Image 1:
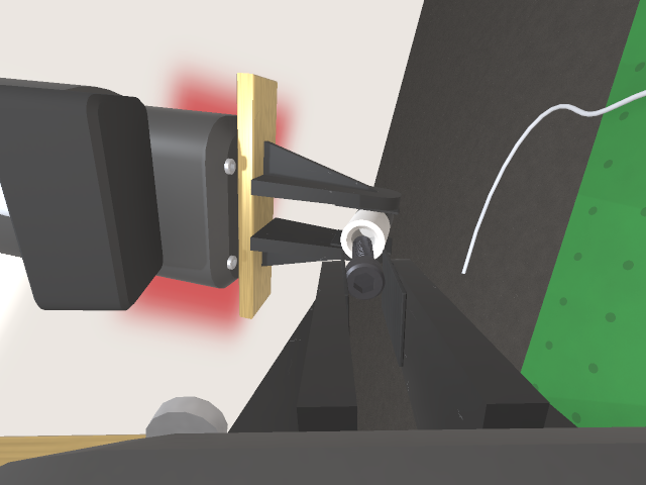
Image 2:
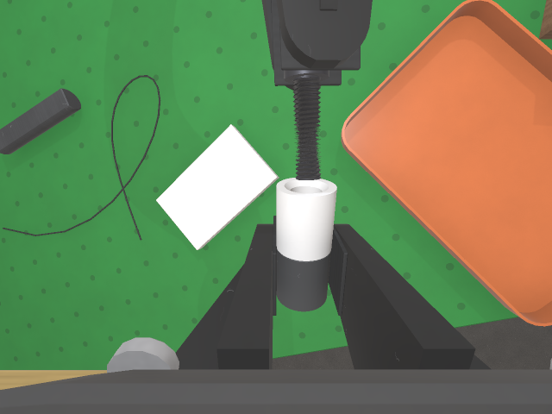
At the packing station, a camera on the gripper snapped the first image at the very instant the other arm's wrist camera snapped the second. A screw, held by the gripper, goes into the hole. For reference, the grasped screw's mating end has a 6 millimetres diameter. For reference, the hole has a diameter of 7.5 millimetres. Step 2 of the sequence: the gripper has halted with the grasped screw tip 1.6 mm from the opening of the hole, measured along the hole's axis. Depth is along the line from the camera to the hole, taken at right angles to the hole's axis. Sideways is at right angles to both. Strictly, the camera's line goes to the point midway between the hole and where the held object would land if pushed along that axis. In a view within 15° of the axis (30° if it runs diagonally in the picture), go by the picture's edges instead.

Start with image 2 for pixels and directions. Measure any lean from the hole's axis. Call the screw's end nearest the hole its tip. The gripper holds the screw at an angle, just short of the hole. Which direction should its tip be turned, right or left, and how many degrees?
Left, 4 degrees
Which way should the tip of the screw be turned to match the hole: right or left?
Left
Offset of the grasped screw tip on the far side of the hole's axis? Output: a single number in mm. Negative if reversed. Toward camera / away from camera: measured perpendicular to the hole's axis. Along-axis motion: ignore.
0
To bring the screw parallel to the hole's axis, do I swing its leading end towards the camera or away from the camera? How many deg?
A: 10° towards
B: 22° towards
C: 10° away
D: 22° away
C
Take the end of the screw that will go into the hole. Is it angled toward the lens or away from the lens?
Toward the lens
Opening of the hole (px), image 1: [362, 241]
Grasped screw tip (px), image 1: [362, 244]
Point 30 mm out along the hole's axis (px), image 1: [339, 286]
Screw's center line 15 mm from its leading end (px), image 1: [363, 263]
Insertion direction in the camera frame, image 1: [0.28, -0.34, 0.90]
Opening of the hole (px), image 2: [306, 185]
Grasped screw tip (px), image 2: [308, 178]
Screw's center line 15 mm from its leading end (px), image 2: [307, 109]
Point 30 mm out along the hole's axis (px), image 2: [313, 32]
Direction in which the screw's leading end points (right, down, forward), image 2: [0.04, 0.98, 0.22]
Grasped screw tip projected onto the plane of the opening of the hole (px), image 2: [307, 185]
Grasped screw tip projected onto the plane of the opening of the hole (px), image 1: [363, 242]
